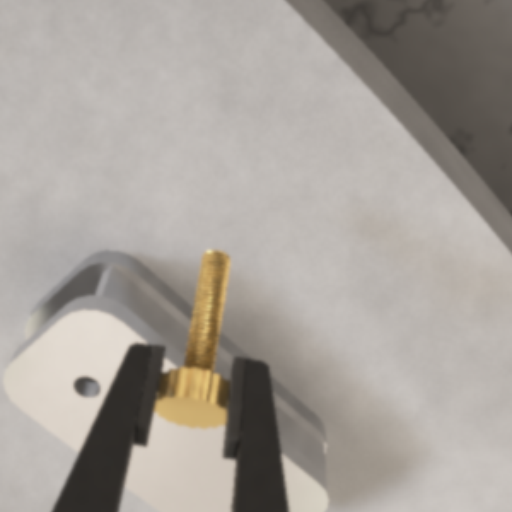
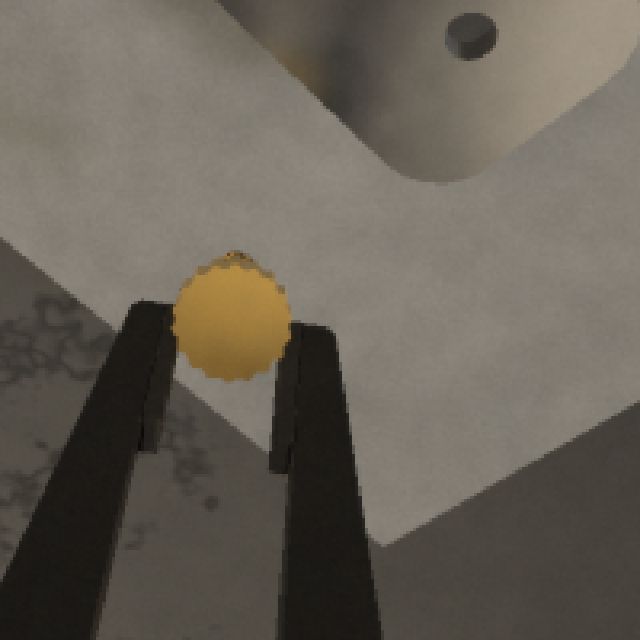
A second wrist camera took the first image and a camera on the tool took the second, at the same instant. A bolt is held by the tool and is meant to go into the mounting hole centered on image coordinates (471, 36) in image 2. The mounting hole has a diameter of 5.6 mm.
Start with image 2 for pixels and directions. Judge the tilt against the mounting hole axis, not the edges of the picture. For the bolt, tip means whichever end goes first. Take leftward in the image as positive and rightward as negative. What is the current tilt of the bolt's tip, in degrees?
4°

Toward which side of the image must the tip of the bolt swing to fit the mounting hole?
Right

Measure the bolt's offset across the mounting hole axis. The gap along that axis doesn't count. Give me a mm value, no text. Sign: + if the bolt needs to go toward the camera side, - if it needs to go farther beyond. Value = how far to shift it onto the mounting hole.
30.7

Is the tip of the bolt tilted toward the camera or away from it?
away

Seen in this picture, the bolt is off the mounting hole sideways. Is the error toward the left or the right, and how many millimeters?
Toward the left, 26.3 mm
